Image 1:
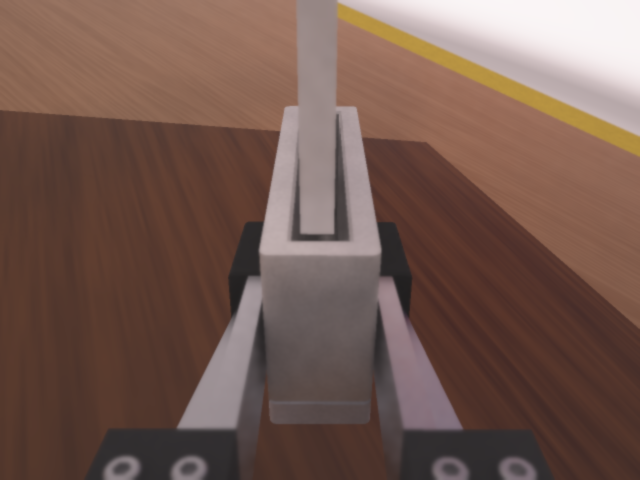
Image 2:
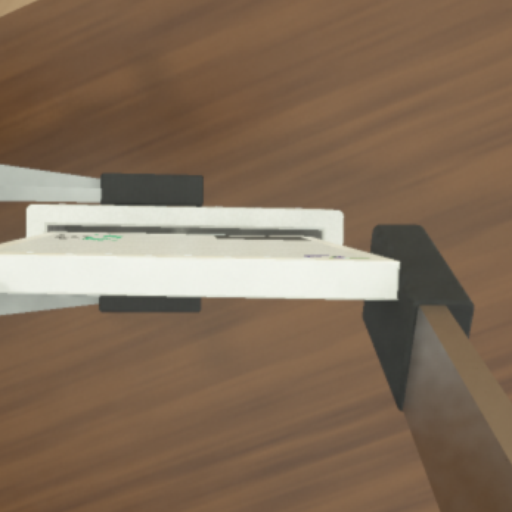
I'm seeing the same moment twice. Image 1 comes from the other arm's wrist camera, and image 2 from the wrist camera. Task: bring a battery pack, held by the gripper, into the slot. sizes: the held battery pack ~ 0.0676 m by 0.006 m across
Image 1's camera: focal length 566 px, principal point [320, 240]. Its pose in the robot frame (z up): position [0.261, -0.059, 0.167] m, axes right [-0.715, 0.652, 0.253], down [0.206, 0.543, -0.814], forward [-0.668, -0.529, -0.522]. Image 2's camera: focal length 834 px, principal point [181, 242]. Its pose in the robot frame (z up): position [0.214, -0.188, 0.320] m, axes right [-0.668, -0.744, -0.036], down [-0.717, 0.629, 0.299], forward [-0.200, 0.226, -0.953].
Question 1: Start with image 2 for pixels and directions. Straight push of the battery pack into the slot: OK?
Yes. It's lined up and straight, so push it straight in.
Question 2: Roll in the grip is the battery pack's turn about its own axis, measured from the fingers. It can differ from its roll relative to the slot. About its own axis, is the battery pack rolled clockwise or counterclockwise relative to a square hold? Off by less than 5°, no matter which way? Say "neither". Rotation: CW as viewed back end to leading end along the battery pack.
neither
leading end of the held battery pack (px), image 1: [318, 161]
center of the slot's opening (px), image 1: [320, 160]
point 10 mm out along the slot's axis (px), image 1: [320, 119]
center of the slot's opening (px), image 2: [184, 247]
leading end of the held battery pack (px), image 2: [180, 245]
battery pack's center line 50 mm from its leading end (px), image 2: [180, 258]
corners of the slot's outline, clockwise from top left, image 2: [46, 224], [322, 230], [321, 270], [46, 265]
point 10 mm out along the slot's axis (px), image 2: [184, 250]
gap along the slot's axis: 0.2 mm
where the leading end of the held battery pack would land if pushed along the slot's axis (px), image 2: [180, 245]
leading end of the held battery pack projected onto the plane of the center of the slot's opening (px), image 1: [318, 162]
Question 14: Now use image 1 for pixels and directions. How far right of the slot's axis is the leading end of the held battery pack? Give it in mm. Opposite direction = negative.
-0.6
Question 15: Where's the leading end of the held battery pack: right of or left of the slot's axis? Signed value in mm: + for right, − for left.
-0.6
